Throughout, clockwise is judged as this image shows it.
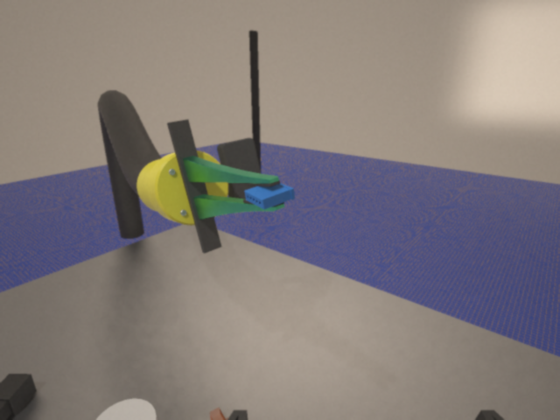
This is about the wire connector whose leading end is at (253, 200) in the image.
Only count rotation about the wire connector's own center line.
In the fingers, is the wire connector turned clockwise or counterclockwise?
Clockwise
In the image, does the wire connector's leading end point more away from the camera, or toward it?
Toward
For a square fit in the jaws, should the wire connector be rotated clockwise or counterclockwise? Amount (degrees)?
Counterclockwise, 13 deg
